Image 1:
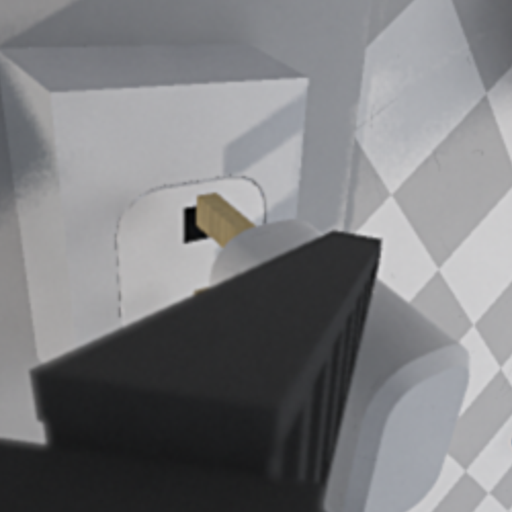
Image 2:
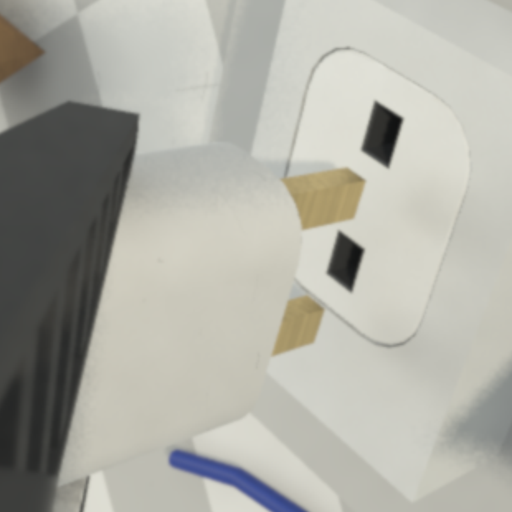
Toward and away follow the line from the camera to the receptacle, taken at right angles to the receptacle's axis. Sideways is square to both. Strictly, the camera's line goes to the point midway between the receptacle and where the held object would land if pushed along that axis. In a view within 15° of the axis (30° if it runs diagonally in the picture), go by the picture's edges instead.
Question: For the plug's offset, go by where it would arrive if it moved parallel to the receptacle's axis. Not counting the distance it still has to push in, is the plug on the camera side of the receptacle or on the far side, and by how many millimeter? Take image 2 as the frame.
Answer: On the far side, 3 mm.

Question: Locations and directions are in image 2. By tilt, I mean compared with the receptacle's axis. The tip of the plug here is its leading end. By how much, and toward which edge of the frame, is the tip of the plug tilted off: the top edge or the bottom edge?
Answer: 2° toward the bottom edge

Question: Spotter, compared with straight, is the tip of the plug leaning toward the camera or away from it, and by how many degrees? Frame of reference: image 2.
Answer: Away from the camera, 2°

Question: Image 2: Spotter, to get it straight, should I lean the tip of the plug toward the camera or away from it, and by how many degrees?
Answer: Toward the camera, 2°

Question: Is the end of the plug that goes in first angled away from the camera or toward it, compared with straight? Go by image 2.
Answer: away

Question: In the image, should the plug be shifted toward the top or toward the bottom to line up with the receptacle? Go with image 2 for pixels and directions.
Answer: Toward the top

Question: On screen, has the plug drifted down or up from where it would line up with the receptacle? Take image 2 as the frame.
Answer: Down

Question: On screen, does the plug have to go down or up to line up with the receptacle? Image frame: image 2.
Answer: Up
